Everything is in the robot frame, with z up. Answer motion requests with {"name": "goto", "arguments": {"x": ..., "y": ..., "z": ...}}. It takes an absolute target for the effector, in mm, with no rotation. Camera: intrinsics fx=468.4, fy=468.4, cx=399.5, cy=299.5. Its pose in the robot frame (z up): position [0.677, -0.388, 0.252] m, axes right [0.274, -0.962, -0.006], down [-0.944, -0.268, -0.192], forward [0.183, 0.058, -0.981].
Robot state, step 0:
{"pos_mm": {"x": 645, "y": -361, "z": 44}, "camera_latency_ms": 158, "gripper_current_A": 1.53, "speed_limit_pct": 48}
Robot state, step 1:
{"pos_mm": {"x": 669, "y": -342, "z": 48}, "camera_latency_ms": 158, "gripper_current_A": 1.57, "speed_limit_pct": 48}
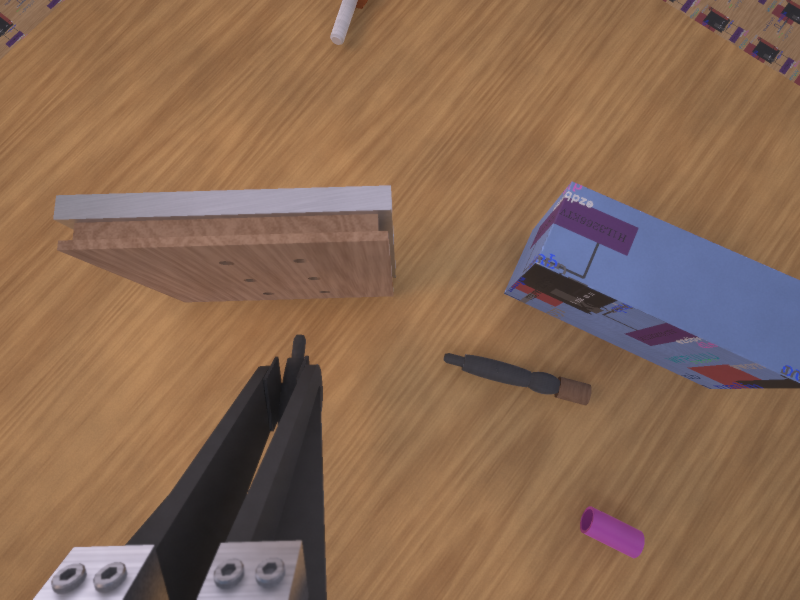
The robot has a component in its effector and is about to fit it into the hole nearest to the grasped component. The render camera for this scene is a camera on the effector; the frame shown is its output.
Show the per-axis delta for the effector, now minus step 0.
{"x": 24, "y": 19, "z": 4}
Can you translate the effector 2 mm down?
{"name": "goto", "arguments": {"x": 669, "y": -342, "z": 46}}
